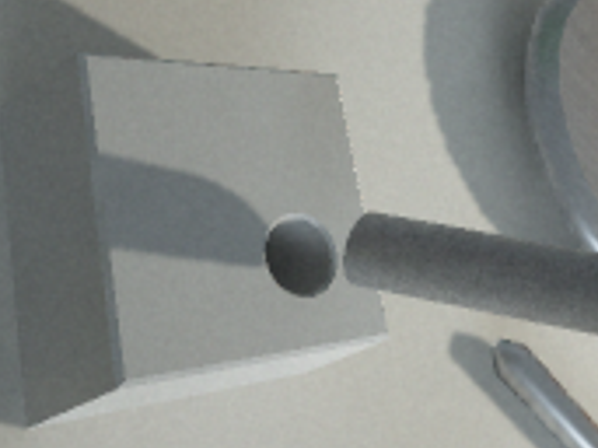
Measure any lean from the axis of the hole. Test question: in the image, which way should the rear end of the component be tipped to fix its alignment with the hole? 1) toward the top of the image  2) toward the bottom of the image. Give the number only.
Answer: 1
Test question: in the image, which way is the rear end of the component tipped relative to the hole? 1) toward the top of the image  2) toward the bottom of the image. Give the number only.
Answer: 2
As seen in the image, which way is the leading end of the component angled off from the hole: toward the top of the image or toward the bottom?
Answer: top
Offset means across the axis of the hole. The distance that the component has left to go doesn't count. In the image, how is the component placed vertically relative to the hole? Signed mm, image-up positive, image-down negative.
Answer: -3.2 mm
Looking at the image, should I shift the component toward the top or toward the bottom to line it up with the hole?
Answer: Shift it toward the top of the image.
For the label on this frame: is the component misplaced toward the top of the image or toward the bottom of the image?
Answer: Bottom
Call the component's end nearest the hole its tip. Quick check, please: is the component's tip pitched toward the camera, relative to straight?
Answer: Yes
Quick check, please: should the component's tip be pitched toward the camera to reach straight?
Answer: No
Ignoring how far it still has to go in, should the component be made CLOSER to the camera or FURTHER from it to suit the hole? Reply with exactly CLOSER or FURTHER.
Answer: CLOSER
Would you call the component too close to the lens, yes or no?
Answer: No
